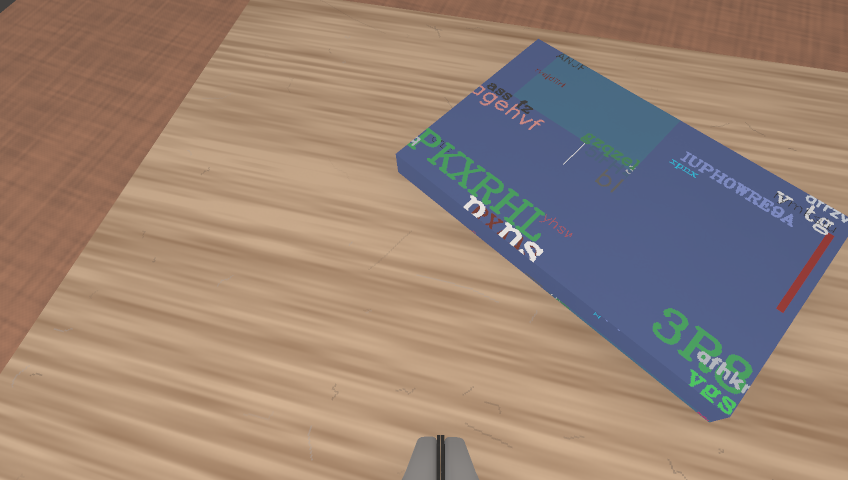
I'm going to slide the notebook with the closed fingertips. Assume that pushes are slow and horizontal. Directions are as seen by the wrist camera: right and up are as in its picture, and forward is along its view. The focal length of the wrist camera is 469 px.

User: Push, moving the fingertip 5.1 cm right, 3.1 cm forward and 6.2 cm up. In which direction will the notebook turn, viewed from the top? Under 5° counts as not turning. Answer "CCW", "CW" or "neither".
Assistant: neither
